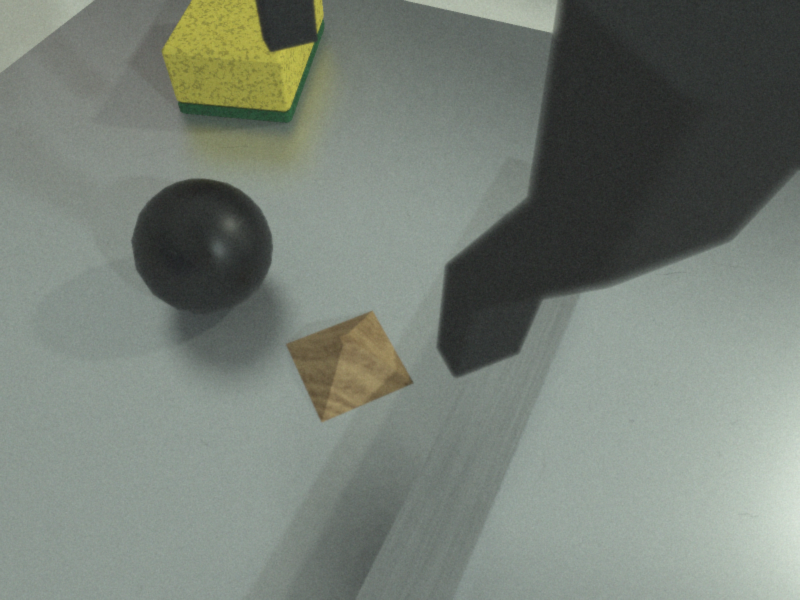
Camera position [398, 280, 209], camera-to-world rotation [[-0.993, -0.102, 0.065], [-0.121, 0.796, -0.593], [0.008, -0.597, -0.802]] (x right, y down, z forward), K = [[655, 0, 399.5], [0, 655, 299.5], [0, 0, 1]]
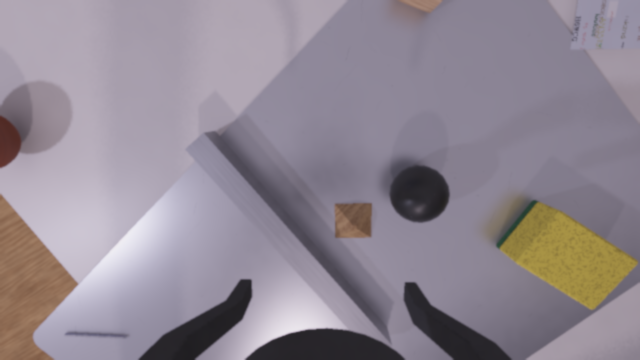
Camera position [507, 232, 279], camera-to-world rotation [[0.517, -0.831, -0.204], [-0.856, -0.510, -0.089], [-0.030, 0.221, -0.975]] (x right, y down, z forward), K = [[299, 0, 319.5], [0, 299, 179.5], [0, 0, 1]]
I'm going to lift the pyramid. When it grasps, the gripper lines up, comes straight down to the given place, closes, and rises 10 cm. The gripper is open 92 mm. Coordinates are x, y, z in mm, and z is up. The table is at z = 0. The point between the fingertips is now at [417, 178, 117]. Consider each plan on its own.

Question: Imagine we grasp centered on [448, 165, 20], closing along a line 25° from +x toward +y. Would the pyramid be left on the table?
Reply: Yes

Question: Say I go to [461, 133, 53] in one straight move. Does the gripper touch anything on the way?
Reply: No

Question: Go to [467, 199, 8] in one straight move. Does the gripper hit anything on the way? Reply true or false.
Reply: true
